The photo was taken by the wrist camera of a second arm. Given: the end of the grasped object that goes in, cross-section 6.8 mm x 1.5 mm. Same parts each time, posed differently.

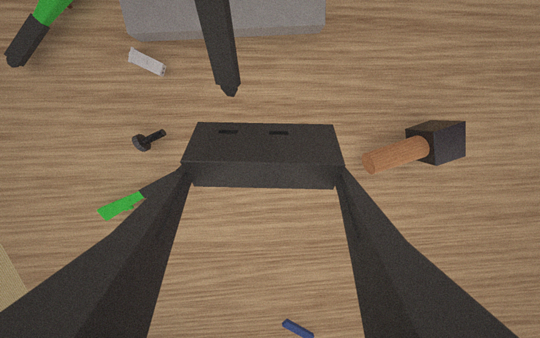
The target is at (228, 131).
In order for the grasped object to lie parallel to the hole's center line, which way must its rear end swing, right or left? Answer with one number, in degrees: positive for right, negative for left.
1

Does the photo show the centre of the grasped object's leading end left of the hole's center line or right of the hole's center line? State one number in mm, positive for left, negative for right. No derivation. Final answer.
-4

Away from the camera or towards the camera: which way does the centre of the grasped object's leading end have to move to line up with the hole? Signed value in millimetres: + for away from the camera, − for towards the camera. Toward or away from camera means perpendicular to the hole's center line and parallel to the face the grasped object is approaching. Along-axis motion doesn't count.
-12

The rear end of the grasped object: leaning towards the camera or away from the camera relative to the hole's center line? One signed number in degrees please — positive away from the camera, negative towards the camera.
0

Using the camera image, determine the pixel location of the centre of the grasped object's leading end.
(230, 96)

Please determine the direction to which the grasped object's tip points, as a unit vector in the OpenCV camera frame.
[0.01, 0.61, 0.79]

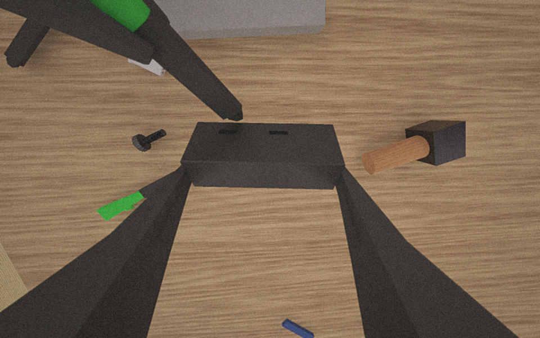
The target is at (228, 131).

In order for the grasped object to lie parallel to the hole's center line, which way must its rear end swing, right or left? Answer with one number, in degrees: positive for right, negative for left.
30

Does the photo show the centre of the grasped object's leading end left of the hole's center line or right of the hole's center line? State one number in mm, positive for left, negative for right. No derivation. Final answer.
-6

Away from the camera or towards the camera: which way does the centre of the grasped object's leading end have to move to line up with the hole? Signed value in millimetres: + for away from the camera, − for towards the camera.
-6

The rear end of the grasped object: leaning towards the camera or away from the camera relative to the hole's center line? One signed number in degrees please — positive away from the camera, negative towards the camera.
-9

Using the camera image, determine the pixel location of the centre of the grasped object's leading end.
(240, 119)

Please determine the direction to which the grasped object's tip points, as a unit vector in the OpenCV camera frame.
[0.45, 0.34, 0.82]

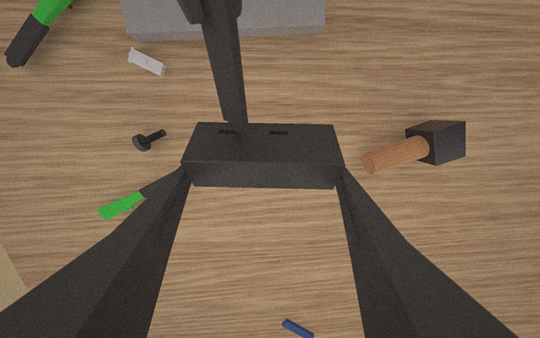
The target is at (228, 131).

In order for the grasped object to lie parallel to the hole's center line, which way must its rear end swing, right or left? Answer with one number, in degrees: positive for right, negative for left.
0

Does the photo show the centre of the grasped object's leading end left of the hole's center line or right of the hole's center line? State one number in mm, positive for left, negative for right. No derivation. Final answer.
-4

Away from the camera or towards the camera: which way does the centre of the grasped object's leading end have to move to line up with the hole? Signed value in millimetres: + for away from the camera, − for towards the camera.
1

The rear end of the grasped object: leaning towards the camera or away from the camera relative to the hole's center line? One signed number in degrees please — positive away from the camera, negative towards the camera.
0

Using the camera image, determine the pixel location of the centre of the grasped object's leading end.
(237, 131)

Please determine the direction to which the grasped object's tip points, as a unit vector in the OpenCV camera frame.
[-0.01, 0.62, 0.79]

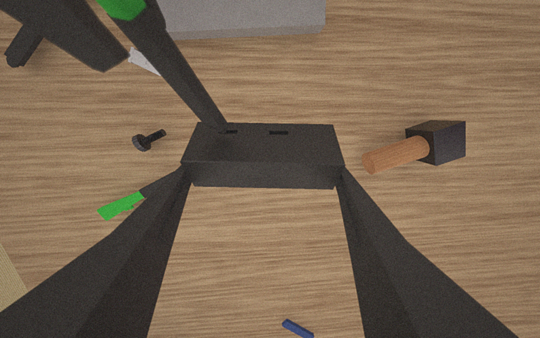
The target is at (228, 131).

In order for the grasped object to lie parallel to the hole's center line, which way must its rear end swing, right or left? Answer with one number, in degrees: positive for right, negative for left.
15

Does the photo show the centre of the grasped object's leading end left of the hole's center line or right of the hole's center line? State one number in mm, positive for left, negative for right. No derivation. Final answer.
2

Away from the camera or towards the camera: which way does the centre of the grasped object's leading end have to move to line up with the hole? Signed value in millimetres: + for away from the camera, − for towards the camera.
2

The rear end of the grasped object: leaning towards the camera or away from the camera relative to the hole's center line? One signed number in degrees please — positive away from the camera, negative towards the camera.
-14

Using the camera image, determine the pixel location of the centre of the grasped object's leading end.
(222, 132)

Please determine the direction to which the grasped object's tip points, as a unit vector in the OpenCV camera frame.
[0.18, 0.34, 0.92]

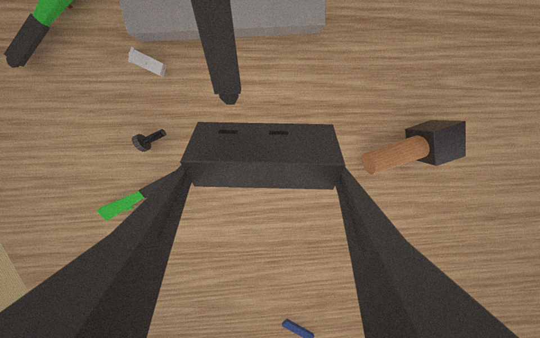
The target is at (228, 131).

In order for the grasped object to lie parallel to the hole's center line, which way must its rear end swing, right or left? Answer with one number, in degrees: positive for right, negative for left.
0

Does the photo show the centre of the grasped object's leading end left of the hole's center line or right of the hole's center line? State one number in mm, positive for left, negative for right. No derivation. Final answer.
-3

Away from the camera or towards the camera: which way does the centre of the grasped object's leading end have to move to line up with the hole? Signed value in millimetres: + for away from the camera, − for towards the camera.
-4

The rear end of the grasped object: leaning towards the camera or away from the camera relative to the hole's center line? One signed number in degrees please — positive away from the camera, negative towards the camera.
0

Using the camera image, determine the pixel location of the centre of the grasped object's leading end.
(230, 104)

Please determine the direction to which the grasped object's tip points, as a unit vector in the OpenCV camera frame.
[0.00, 0.62, 0.79]

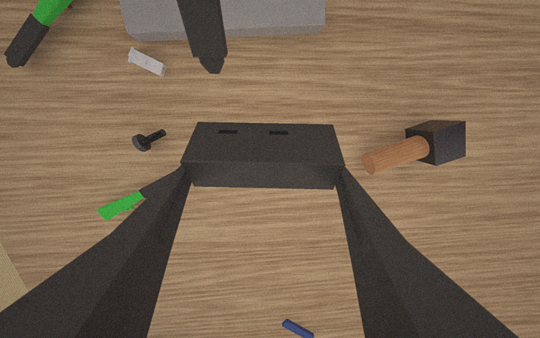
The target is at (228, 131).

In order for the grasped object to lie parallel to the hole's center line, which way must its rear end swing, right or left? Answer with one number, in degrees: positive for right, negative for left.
0

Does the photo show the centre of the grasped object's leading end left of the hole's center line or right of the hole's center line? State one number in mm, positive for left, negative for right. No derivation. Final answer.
0

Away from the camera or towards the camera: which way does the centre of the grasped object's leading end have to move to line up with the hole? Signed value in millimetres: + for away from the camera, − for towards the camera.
0

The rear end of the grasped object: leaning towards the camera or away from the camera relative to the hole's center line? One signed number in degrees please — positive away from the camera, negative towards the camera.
0

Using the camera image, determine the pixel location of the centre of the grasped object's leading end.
(214, 73)

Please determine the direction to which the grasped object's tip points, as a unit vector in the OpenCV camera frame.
[-0.01, 0.62, 0.79]

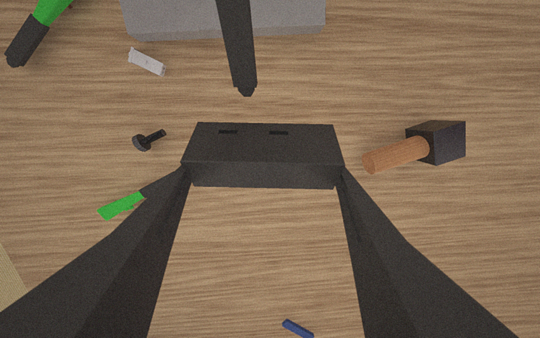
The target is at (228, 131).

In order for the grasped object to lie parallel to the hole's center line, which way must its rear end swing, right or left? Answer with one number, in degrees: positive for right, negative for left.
3

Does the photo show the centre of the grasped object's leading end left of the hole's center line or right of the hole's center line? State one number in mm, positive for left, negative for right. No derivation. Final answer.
-10

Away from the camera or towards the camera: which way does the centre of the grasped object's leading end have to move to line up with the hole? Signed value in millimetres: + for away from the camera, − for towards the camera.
-13

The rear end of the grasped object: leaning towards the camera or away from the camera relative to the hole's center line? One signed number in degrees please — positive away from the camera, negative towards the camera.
-3

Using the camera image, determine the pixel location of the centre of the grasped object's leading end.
(247, 96)

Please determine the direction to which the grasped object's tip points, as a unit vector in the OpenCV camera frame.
[0.03, 0.57, 0.82]
